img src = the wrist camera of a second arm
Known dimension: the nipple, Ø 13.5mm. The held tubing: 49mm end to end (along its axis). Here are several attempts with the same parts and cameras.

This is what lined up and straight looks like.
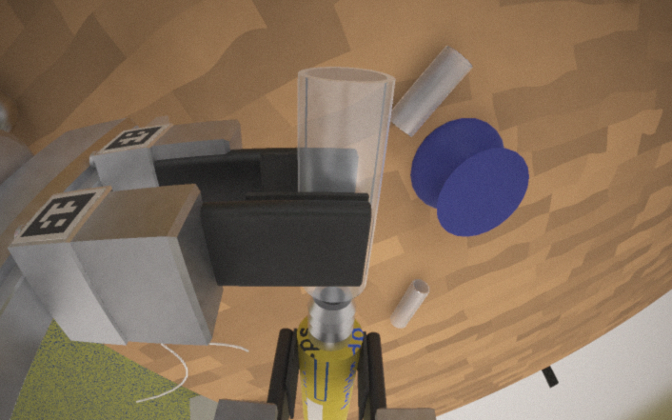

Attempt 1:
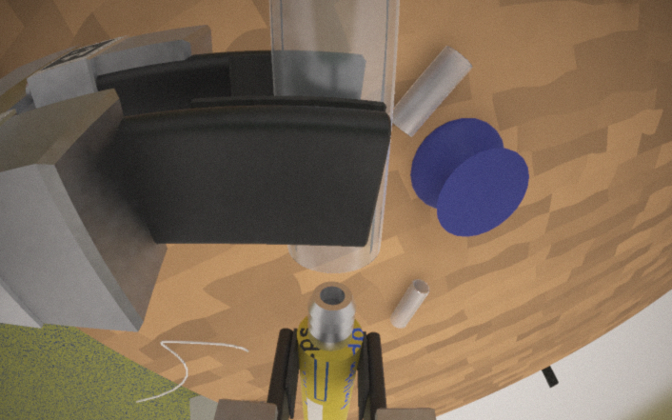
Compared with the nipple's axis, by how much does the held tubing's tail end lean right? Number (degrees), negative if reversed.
-3
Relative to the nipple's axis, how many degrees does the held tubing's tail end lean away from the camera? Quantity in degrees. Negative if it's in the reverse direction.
2
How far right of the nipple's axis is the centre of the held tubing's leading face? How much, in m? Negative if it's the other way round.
0.000
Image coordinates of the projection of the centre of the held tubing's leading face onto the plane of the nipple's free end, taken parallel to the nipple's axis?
(328, 335)
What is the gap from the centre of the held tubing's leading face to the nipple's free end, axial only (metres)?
0.028

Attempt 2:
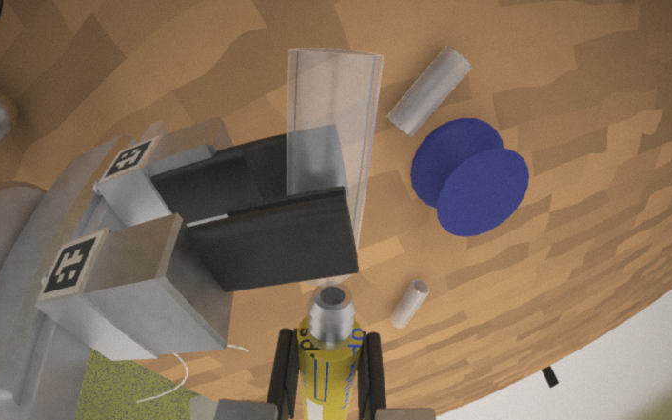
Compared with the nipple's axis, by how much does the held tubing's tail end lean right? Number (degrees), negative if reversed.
1
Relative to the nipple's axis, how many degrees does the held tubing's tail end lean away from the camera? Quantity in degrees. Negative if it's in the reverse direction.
3
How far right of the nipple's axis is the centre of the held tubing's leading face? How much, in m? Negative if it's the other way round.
-0.003
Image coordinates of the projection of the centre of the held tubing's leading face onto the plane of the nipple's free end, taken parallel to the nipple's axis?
(320, 291)
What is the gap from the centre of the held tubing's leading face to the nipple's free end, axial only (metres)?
0.010

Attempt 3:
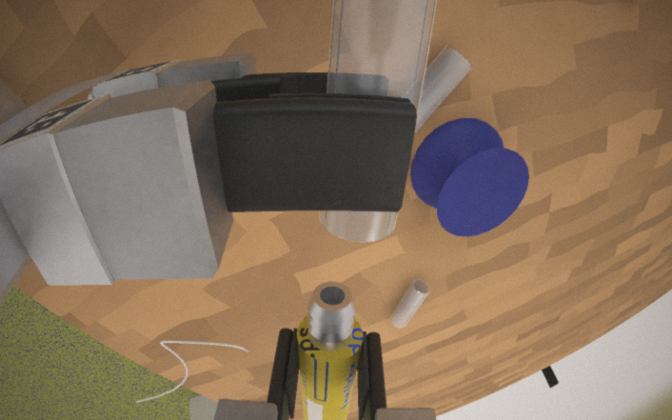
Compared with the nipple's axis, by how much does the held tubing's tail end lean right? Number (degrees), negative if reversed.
1
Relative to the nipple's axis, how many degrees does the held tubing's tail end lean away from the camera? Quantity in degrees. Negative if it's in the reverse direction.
1
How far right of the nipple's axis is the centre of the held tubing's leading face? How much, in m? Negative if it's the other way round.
0.004
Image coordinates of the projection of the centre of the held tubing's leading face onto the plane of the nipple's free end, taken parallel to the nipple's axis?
(348, 295)
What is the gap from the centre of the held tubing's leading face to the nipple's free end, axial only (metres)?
0.024

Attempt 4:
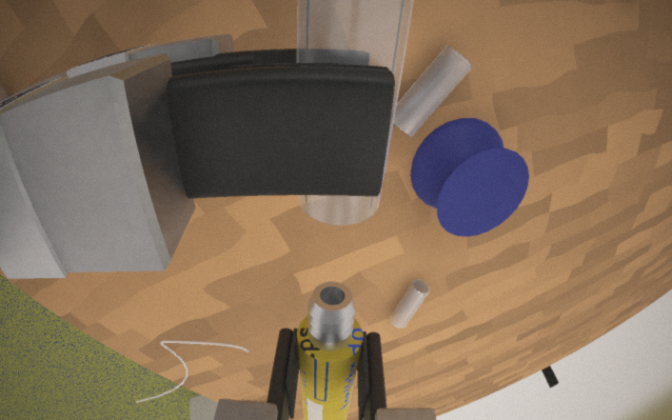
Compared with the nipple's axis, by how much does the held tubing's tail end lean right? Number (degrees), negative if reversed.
1
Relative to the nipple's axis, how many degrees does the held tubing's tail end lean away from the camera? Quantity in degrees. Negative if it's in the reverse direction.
-8
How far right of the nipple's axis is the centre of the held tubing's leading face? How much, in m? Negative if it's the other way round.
0.000
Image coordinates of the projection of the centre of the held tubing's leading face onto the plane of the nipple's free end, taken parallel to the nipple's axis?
(332, 295)
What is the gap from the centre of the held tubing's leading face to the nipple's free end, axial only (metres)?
0.029

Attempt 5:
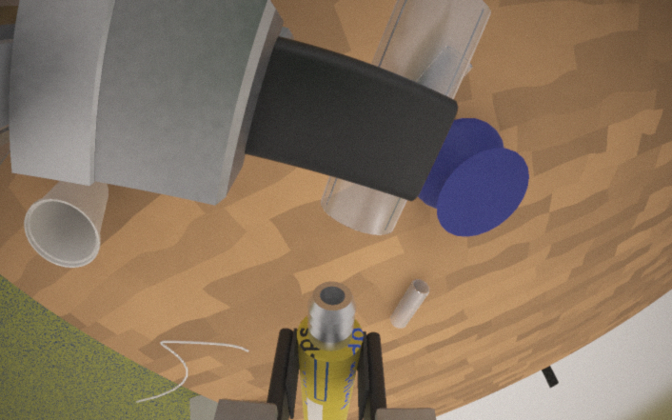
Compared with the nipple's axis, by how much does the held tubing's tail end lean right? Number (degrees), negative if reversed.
15
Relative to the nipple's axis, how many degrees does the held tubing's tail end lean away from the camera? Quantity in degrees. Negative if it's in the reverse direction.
10
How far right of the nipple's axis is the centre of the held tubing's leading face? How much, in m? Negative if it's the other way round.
0.004
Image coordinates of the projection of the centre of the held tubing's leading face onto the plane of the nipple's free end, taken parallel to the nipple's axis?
(348, 296)
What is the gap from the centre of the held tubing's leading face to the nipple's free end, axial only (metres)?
0.026

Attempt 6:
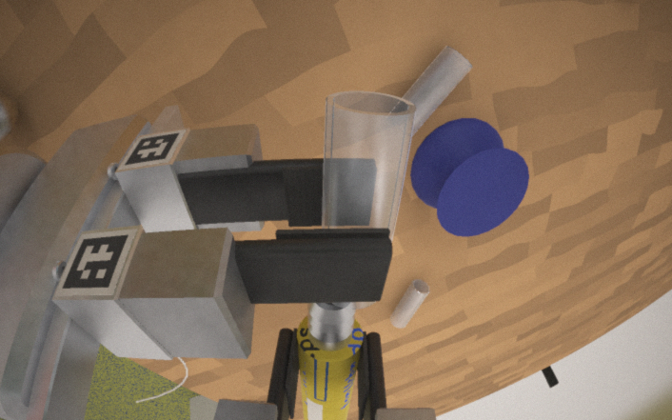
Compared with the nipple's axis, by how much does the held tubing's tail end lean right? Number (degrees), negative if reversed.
0
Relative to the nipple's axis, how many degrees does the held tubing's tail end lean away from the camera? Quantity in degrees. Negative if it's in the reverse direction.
-1
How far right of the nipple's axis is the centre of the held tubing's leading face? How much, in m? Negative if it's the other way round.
0.005
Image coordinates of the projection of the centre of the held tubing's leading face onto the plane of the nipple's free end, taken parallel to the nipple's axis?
(351, 288)
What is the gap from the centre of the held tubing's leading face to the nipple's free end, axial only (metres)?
0.001
